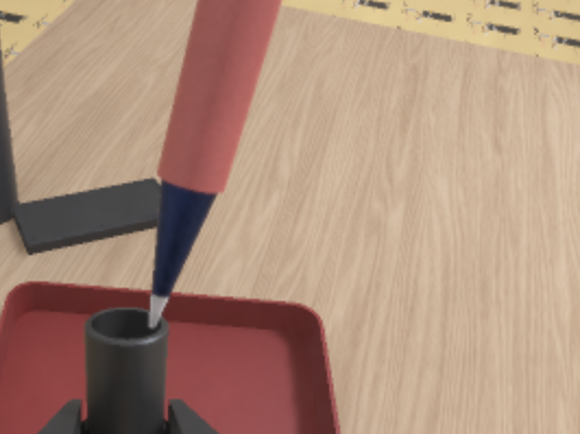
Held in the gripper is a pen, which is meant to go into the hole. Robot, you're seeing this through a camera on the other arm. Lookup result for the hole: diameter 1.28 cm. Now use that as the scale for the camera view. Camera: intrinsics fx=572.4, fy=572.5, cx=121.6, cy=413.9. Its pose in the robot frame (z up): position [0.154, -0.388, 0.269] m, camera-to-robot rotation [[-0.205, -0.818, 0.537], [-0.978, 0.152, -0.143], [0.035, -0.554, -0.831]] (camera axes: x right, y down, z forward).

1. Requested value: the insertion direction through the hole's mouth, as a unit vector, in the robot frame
[-0.38, 0.05, -0.93]
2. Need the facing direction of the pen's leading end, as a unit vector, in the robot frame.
[-0.32, 0.25, -0.91]
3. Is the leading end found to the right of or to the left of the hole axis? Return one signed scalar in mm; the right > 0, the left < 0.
5
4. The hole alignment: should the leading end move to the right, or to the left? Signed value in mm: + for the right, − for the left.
-5
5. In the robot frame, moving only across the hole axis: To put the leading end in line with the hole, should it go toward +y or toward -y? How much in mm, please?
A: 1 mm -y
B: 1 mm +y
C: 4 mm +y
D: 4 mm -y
C
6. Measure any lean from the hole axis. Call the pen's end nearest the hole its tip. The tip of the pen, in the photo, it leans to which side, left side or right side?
left
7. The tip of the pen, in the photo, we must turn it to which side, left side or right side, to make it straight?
right
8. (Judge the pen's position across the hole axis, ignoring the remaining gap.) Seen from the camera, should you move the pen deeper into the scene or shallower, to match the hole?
Deeper
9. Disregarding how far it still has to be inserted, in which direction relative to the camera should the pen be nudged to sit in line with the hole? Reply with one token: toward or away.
away
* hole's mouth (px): [126, 323]
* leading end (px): [151, 326]
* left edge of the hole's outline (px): [91, 323]
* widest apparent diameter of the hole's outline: 70 px
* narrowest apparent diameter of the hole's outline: 30 px
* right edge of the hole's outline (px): [161, 324]
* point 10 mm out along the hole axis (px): [126, 270]
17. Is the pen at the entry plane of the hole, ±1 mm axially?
yes
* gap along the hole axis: 0 mm
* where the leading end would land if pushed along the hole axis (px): [151, 327]
